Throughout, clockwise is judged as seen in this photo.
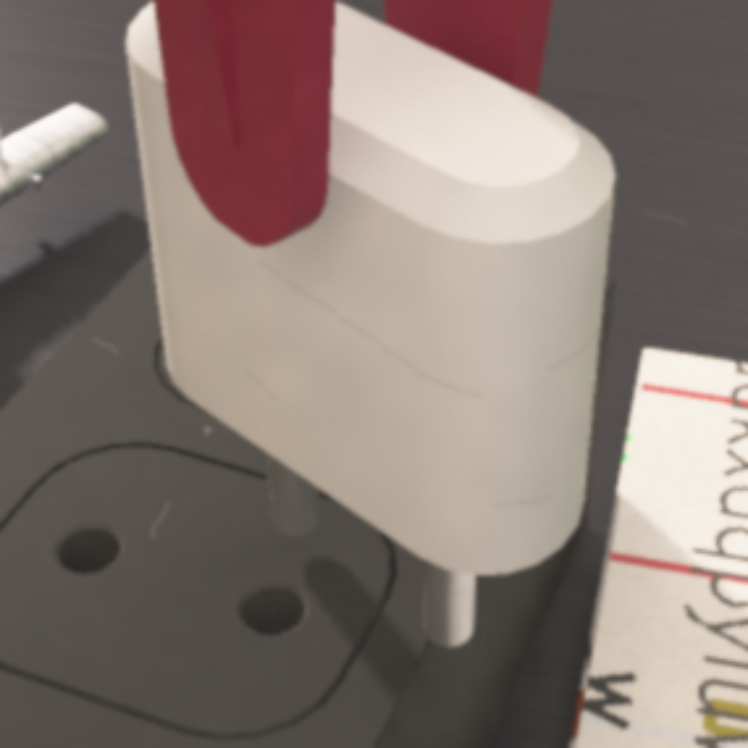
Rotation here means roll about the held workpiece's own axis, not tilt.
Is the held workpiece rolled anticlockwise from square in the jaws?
yes

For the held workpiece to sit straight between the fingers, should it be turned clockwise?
yes
